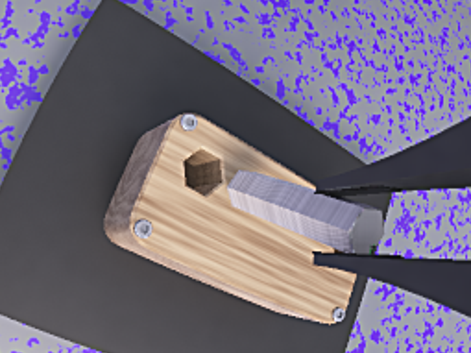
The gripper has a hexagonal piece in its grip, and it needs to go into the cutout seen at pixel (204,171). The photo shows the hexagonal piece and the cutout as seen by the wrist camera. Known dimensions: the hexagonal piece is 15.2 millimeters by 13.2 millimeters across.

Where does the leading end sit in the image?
[243, 188]
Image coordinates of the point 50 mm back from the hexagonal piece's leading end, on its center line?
[340, 222]
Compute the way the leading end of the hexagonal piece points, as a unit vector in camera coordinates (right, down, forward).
[-0.60, -0.23, 0.77]
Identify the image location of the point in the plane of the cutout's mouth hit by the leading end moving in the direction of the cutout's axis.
[234, 190]
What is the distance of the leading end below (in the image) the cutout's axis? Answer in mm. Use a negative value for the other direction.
9
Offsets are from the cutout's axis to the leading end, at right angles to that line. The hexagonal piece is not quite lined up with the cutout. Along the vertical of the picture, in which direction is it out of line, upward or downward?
Downward
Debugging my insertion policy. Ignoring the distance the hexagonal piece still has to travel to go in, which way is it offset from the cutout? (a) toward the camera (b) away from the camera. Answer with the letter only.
b
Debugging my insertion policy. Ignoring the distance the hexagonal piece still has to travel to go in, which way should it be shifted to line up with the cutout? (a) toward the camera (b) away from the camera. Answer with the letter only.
a
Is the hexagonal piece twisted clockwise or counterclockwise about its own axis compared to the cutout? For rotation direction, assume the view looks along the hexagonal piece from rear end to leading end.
counterclockwise
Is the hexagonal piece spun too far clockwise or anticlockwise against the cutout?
anticlockwise
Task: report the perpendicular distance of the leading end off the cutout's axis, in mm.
14 mm
